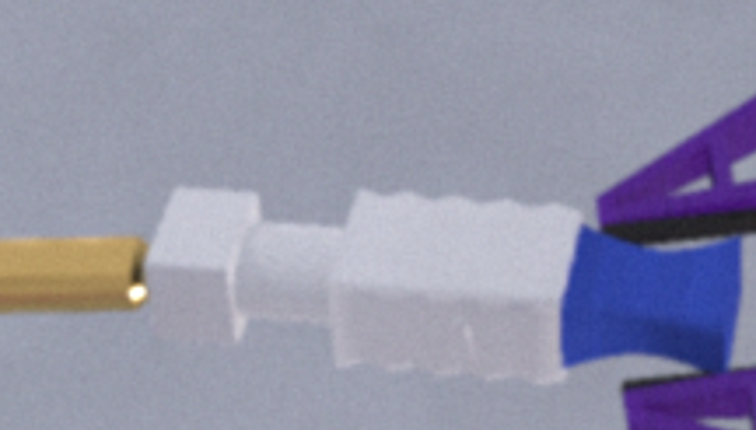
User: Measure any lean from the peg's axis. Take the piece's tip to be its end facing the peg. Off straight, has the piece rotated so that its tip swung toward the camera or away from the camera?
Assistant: Away from the camera

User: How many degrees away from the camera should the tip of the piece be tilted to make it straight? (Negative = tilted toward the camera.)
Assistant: -5°

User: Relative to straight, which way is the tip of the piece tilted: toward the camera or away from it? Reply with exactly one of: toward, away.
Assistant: away

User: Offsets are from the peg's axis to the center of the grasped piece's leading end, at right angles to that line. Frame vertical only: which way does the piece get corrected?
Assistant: Toward the bottom

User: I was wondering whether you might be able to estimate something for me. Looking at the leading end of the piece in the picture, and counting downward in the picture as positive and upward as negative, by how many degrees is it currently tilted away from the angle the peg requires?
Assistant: -6°

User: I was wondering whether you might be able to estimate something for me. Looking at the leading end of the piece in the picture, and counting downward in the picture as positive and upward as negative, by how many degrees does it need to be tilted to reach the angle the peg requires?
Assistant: +6°

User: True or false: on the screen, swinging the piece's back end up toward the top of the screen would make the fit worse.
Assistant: False
